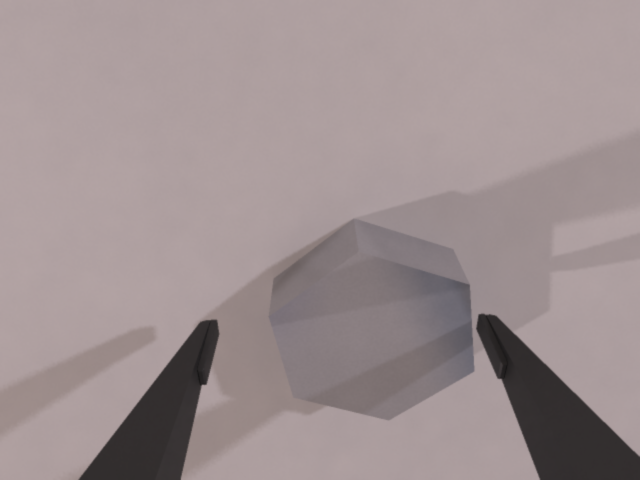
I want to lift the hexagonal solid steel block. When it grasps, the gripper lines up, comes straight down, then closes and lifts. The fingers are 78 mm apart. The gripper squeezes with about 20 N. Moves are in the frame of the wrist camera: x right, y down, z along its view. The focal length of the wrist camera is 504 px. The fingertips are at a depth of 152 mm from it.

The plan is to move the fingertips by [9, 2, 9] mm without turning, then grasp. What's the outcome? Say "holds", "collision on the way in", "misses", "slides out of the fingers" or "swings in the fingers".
holds

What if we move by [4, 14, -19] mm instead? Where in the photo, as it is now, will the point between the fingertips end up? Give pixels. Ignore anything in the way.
[365, 386]

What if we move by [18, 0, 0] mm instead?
[407, 323]

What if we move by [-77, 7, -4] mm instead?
[86, 350]
